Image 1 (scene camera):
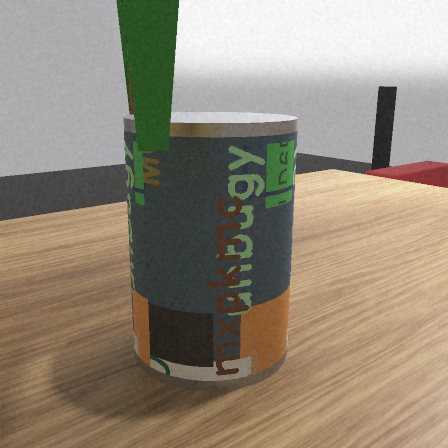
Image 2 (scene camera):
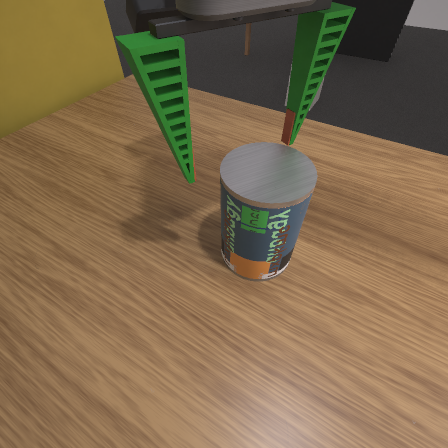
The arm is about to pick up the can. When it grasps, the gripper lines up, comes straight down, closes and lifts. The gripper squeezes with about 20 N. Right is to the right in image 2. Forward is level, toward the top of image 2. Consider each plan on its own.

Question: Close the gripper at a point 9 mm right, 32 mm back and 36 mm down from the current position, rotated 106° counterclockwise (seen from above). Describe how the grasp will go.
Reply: It's held firmly, and lifts cleanly.

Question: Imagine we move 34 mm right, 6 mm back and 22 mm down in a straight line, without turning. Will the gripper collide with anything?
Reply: Yes

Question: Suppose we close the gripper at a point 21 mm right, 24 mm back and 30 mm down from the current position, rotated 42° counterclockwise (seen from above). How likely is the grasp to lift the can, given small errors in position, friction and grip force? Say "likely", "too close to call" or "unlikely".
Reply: likely
